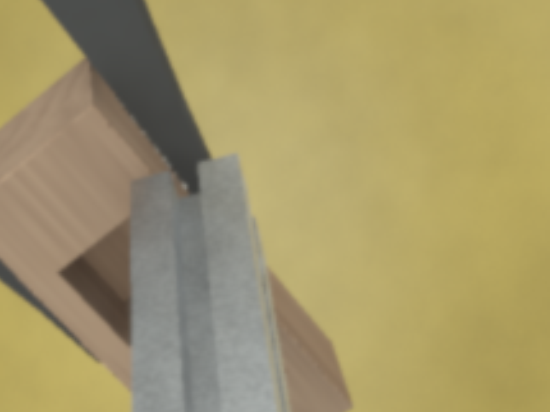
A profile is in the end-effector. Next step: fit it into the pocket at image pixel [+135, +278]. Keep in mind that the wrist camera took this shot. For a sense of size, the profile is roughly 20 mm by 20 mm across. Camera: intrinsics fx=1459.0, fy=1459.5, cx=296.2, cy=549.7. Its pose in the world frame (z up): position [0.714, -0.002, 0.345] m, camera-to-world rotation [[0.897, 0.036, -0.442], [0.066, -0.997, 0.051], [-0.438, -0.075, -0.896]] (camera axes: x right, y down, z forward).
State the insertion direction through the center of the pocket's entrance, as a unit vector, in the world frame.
[-0.50, 0.61, -0.61]
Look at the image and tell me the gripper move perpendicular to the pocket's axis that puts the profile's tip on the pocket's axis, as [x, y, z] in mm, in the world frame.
[-13.4, -12.2, -1.4]
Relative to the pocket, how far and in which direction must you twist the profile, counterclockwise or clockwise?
Twist it 22.9° counterclockwise.
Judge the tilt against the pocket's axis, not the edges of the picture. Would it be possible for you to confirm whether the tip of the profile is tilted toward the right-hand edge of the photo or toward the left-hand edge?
It is tilted toward the right-hand edge.
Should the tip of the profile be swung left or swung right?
It should be swung left.
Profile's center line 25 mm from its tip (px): (204, 279)
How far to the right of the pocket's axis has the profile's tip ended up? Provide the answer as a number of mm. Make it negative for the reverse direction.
14
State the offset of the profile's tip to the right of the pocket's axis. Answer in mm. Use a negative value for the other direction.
14
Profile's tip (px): (198, 216)
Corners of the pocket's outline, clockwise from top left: (57, 272), (142, 205), (211, 284), (128, 347)
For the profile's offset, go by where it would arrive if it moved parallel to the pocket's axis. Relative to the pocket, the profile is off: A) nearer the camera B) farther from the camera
A
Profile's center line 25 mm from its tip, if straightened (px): (210, 275)
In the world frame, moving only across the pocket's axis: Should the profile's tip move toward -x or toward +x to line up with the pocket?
-x
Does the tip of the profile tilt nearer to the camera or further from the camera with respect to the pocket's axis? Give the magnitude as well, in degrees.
1.5° nearer
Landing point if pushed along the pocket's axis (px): (197, 208)
